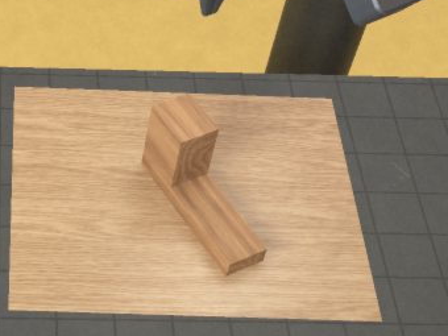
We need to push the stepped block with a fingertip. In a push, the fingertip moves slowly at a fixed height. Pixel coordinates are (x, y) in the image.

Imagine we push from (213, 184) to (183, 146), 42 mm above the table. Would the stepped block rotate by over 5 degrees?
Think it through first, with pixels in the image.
In the image, it goes mostly up.
The center of mass is at (190, 170). Projected to the push's height, it's at (193, 157).
The push's line passes through the center of mass.
Pushing up, through the center of mass, slides it with almost no turn.
Answer: No
